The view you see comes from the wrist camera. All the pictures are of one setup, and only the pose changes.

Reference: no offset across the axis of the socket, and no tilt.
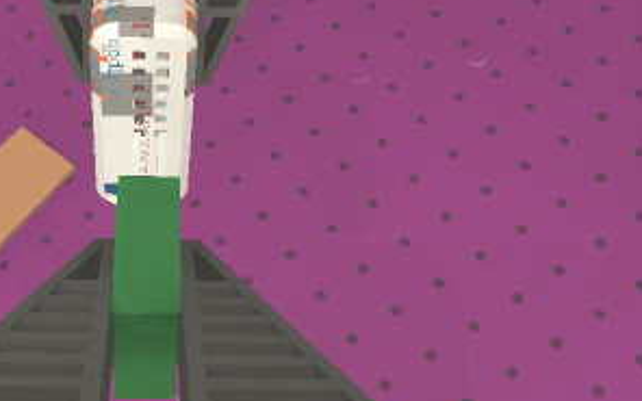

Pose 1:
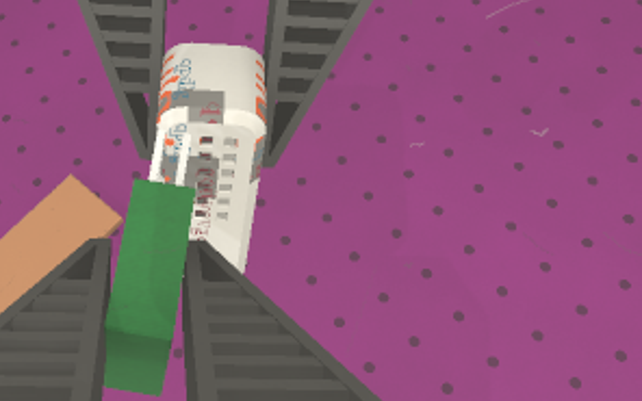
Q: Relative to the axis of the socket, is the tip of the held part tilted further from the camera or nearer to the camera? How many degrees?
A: 10 degrees nearer
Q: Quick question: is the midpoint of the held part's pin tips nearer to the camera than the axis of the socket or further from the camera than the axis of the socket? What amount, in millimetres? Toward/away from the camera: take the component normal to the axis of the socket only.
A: 9.1 mm nearer
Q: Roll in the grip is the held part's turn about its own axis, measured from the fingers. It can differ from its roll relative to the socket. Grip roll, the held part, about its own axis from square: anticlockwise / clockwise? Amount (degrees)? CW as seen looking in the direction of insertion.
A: 2 degrees clockwise
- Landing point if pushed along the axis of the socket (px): [172, 138]
